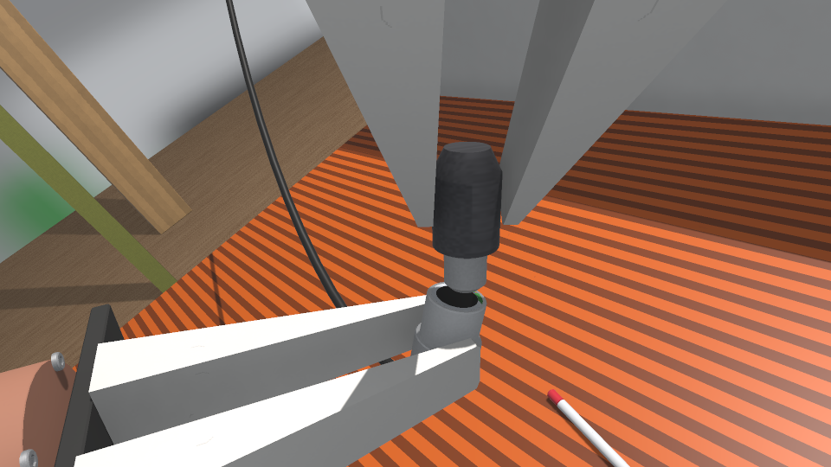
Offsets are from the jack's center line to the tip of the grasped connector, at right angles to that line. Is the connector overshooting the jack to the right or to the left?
right
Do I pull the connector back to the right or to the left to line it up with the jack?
left
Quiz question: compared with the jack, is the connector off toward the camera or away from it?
Toward it
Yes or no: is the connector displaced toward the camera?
Yes
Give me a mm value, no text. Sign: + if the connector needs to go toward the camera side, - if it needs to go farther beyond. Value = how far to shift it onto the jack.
-4
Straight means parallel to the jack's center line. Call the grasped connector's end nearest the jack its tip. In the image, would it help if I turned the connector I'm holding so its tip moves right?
No
